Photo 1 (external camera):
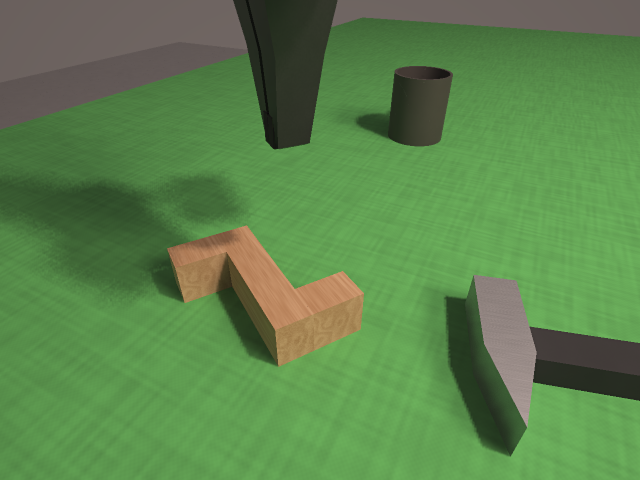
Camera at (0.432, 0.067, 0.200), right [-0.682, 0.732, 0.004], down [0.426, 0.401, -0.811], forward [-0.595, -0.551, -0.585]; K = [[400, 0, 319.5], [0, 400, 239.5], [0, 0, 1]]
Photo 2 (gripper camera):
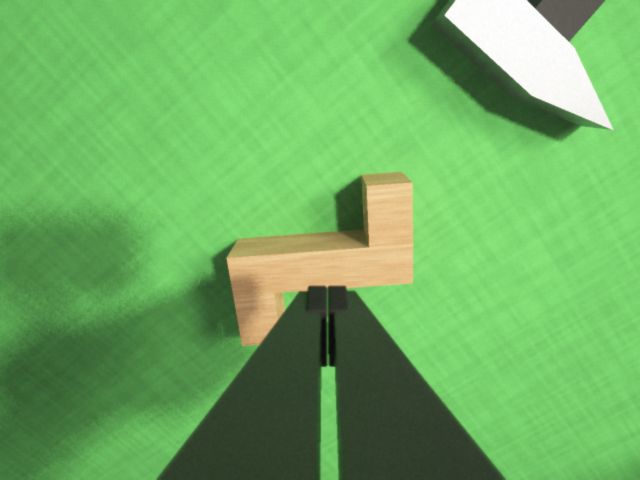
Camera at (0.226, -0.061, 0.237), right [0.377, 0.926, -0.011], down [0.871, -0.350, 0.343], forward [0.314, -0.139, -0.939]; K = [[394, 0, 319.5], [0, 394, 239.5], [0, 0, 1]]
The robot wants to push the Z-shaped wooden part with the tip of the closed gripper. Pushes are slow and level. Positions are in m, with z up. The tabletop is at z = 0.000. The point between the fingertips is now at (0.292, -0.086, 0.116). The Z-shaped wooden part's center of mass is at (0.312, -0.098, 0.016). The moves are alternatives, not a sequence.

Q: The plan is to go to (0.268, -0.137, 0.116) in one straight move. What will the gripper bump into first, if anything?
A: Nothing

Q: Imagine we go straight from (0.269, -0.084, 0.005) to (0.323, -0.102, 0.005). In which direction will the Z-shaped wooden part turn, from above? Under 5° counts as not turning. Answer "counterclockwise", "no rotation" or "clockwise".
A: no rotation

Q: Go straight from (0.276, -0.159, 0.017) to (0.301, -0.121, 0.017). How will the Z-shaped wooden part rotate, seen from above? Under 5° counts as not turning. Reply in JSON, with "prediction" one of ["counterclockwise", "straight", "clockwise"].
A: {"prediction": "straight"}

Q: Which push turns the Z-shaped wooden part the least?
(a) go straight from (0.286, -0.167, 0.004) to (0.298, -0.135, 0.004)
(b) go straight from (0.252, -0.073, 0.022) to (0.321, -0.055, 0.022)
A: (a)

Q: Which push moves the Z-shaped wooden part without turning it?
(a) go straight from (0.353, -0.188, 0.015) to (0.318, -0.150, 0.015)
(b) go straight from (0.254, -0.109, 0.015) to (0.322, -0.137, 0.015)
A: (a)

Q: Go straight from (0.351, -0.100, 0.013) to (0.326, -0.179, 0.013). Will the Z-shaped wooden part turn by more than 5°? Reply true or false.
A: true

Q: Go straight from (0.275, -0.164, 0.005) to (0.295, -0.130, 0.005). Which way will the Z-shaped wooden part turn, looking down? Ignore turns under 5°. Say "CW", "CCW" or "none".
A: none

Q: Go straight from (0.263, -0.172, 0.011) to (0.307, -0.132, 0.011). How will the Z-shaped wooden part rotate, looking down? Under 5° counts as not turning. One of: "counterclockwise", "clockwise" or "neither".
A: counterclockwise

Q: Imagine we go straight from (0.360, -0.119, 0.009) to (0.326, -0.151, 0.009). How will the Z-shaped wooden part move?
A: It slides, and turns clockwise by about 25° (seen from above).
